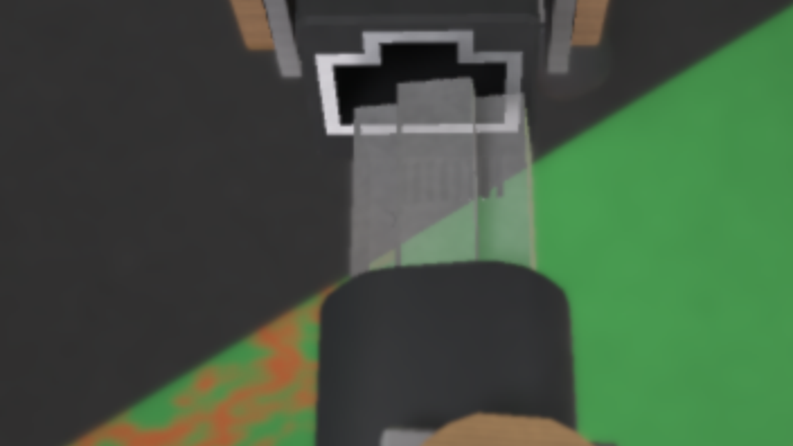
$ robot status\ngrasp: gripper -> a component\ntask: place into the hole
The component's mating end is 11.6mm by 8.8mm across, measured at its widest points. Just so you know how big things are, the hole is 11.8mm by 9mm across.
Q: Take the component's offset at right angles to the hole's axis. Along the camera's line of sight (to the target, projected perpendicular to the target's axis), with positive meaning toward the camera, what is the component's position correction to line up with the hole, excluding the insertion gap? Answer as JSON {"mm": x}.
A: {"mm": 1.4}
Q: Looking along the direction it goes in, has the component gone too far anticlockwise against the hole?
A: Yes
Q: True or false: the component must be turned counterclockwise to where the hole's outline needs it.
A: False
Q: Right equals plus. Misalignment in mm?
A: 1.7 mm
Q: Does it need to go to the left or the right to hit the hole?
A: left
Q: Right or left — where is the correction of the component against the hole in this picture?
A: Left
